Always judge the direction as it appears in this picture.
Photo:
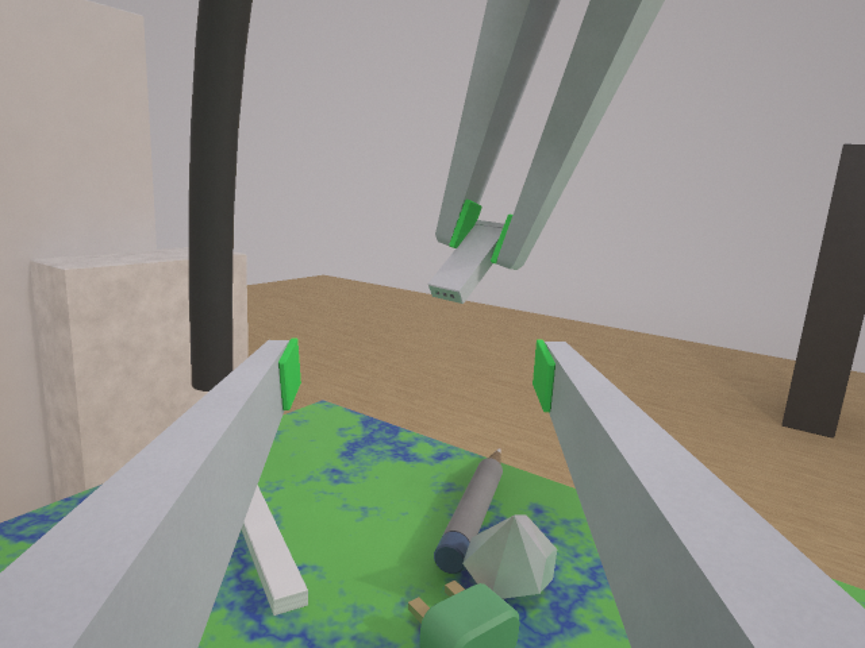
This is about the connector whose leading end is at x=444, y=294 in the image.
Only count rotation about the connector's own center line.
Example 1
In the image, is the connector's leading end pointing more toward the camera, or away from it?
toward
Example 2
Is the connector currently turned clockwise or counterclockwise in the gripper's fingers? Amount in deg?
counterclockwise, 17°
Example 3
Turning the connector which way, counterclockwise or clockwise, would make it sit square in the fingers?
clockwise
